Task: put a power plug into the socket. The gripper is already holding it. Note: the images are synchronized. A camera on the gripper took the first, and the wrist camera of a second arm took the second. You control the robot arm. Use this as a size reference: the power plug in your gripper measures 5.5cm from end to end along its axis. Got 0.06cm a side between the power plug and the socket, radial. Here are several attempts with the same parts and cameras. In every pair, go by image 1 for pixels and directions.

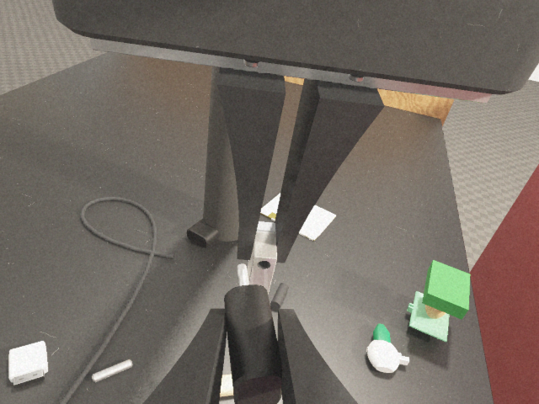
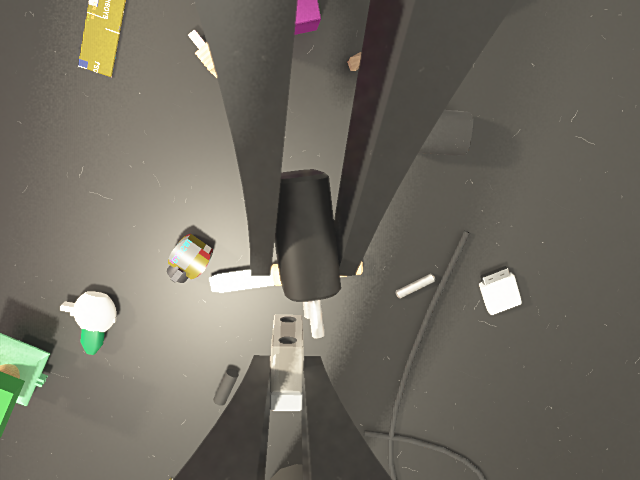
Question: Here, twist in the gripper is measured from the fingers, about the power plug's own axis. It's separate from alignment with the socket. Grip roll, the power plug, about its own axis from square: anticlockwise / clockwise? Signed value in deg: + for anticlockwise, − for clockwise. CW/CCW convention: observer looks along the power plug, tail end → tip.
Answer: 0
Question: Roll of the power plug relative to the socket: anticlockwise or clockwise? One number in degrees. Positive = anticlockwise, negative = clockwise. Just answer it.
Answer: 6
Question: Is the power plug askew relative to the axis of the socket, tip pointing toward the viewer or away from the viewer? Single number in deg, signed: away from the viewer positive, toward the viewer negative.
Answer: -1
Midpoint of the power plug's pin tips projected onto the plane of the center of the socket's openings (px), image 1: [241, 276]
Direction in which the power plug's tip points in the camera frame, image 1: [-0.17, -0.69, 0.70]

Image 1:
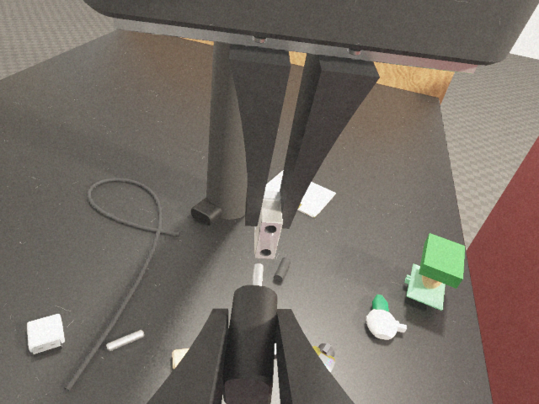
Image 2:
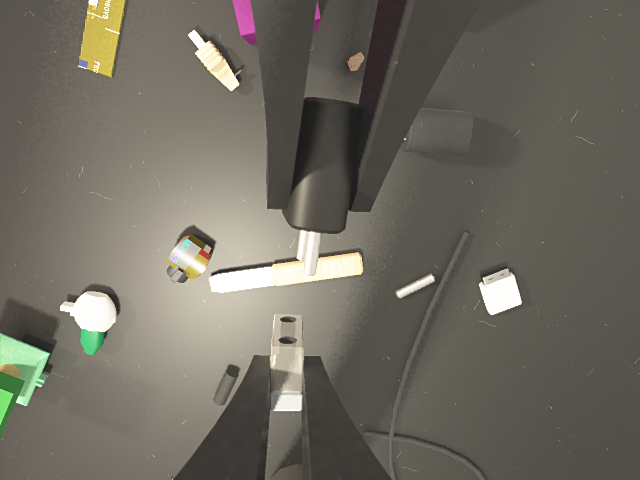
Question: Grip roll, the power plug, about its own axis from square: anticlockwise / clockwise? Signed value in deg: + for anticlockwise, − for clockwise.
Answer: 0
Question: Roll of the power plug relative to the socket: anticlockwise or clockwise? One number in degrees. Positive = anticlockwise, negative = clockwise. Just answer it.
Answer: 6
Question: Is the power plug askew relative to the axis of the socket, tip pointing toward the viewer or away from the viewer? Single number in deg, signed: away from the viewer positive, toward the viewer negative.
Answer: 1
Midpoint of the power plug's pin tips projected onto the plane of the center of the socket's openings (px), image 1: [257, 239]
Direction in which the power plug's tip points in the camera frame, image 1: [0.06, -0.70, 0.71]

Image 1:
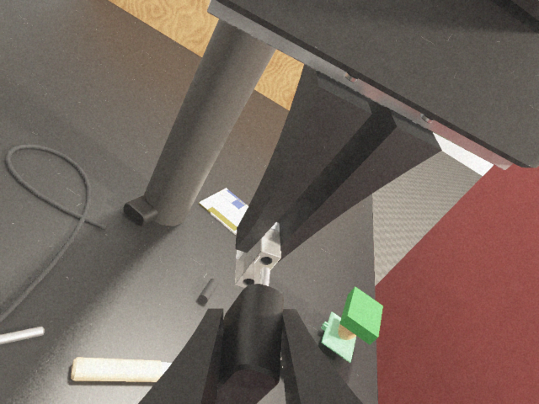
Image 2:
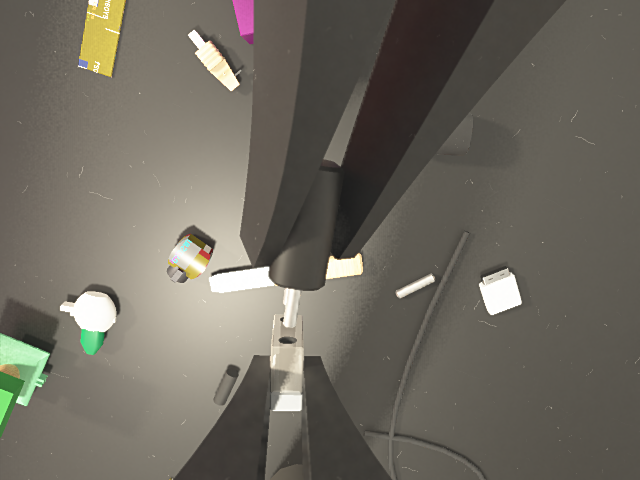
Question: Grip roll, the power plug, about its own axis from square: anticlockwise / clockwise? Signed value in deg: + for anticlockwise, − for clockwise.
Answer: -25
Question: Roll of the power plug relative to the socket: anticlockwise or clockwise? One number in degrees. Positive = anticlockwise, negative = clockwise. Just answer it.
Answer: 2
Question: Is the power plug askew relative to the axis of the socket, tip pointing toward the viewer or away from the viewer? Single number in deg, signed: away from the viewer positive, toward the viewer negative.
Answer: 5
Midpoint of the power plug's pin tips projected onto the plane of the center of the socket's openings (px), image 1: [256, 271]
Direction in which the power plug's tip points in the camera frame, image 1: [0.07, -0.62, 0.78]

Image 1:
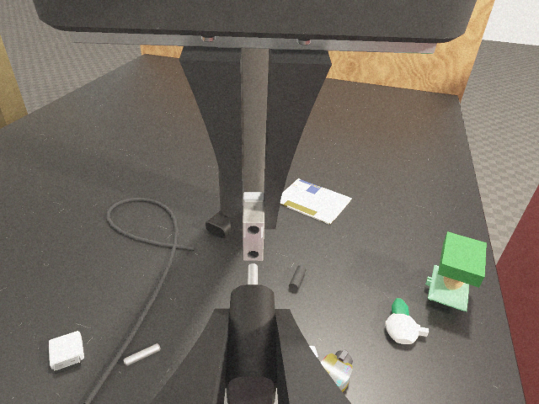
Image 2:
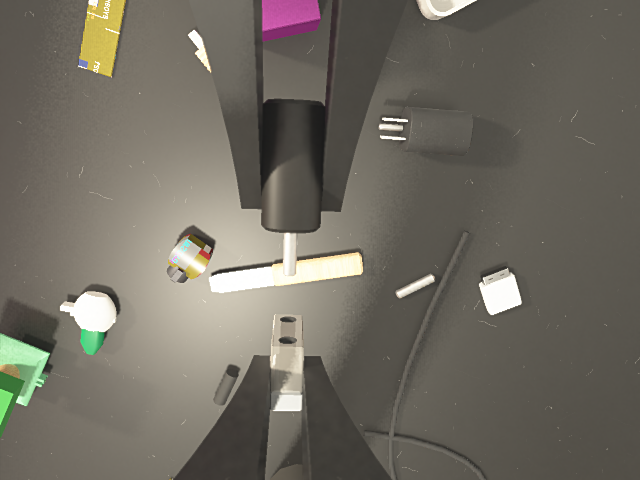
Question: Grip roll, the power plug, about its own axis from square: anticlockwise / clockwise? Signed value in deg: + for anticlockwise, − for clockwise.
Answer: 0
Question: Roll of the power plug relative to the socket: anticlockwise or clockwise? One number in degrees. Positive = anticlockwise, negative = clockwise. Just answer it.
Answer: 0
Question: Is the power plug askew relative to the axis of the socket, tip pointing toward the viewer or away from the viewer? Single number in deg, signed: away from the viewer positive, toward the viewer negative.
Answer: 0
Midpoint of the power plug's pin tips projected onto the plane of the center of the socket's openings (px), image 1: [253, 242]
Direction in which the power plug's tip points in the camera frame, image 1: [-0.02, -0.68, 0.73]

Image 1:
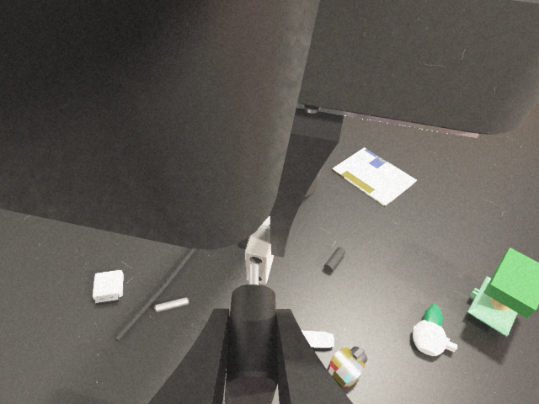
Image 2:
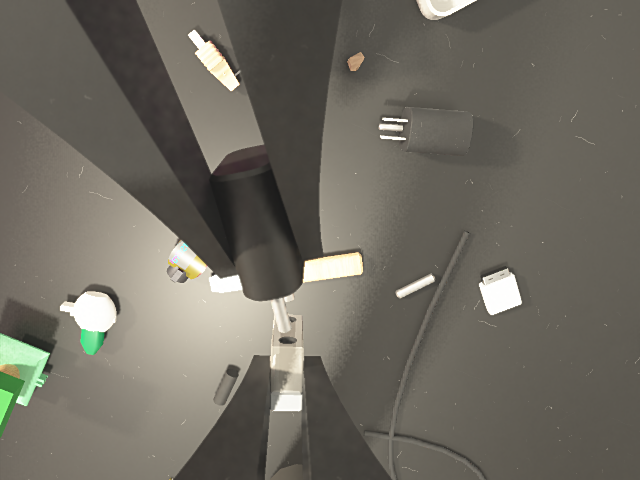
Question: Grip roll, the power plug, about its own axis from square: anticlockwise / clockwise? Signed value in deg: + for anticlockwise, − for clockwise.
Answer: -5
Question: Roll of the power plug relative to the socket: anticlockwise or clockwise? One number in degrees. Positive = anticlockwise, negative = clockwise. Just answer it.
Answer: -5
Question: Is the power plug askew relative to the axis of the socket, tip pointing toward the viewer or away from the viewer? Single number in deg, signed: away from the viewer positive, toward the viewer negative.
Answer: 13
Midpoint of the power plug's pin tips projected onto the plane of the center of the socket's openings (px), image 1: [256, 263]
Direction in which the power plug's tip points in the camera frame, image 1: [-0.02, -0.68, 0.73]
